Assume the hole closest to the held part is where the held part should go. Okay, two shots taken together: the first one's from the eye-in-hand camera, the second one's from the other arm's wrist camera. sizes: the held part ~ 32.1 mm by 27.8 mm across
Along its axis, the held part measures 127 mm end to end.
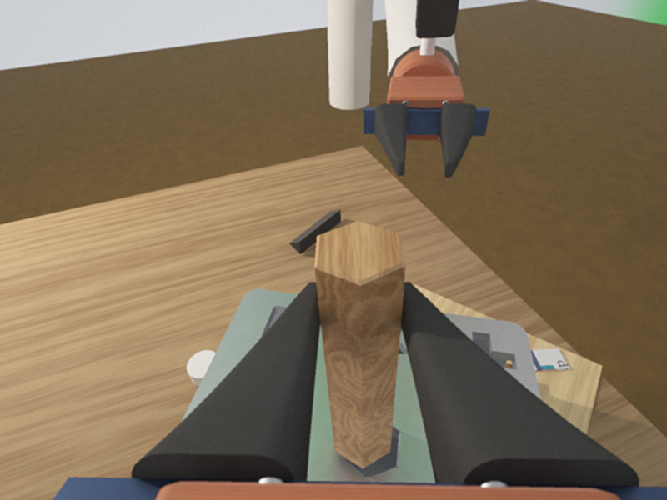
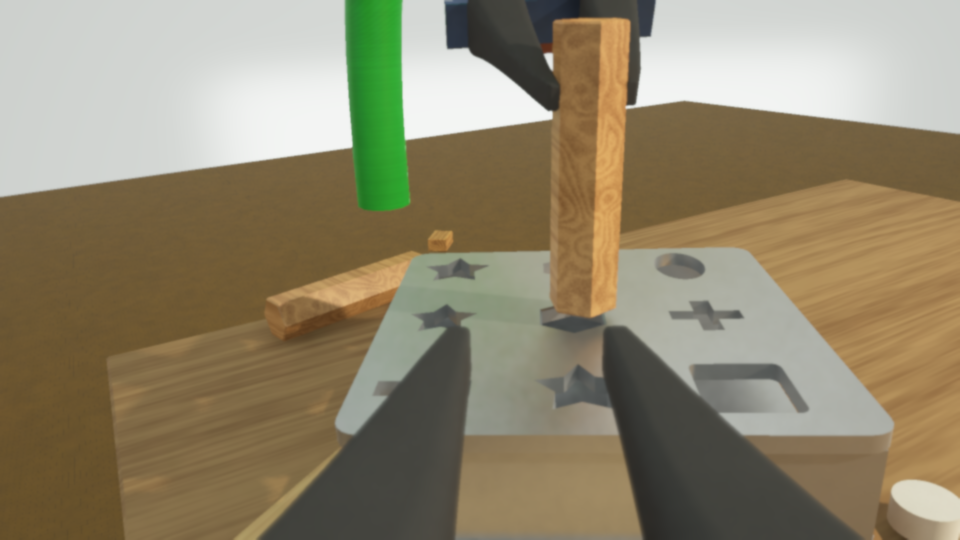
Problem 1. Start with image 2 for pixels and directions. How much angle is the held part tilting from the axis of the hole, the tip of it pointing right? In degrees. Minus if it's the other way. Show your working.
Tip at (582, 304)
50 mm back along its center line: (585, 202)
If it were straight, that would be at (582, 201)
The difference has a component of 2.9 px right
At about 2.27 px/mm, that's 2.9 / 2.27 = 1.3 mm
Its rear end leans asin(1.3 / 50) = 1° that way, so its tip points left
Answer: -1

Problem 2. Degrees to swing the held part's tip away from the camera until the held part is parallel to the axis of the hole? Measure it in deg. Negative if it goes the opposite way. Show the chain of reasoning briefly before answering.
If it were straight, the held part would be seen about 66° from end-on
It's seen about 65° from end-on
Its rear end leans 66 - 65 = 1° towards the camera, so its tip points away from the camera
Answer: -1

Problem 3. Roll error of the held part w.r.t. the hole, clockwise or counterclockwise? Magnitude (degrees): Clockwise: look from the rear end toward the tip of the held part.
Counterclockwise, 10°

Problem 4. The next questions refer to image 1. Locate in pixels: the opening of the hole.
(370, 442)

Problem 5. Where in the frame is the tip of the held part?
(361, 436)

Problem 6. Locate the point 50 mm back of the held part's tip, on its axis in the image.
(360, 382)

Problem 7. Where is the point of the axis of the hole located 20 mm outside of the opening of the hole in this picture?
(371, 424)

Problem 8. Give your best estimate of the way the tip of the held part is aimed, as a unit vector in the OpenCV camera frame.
[0.06, 0.78, 0.63]

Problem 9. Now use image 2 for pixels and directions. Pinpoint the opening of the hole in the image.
(572, 316)

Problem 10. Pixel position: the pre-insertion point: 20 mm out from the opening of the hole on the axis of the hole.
(572, 277)

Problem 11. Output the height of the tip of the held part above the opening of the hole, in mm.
6.1 mm

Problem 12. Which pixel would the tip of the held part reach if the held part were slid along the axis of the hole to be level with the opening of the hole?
(582, 316)

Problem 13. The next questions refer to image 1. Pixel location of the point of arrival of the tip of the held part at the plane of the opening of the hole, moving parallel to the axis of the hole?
(361, 441)
